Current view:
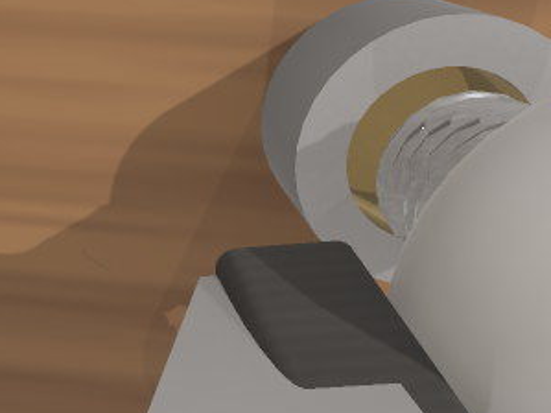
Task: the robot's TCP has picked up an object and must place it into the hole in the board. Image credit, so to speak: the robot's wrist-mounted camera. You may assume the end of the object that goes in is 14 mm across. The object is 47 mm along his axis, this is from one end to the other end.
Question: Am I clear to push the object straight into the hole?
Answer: Yes. It's lined up and straight, so slide it straight in.
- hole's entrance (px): (442,157)
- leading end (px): (462,173)
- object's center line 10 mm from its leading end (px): (520,214)
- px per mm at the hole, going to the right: 12.3
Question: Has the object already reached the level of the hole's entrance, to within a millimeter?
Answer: no
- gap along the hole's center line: 4.6 mm
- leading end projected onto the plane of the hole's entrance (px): (440,157)
